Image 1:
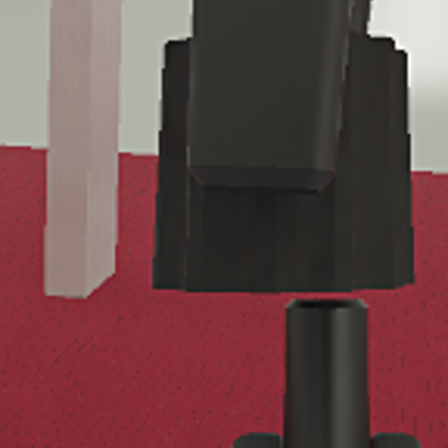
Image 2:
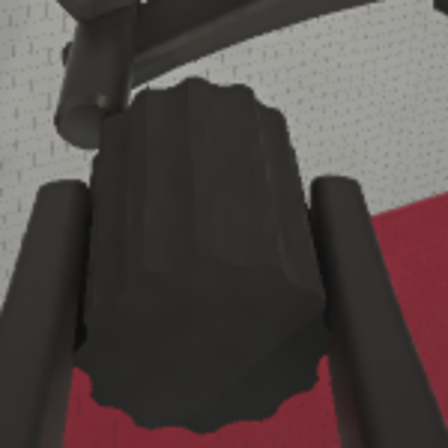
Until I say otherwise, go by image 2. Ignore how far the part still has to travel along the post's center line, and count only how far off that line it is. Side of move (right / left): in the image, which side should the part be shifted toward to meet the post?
Left
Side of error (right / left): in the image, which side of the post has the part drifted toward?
Right
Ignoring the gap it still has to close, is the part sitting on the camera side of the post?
No
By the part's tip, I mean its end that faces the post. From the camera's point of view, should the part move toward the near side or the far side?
Toward the near side.
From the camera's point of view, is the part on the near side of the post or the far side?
The far side.
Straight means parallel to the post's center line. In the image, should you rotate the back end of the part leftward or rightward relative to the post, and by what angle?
Leftward, 3°
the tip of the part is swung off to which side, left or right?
left
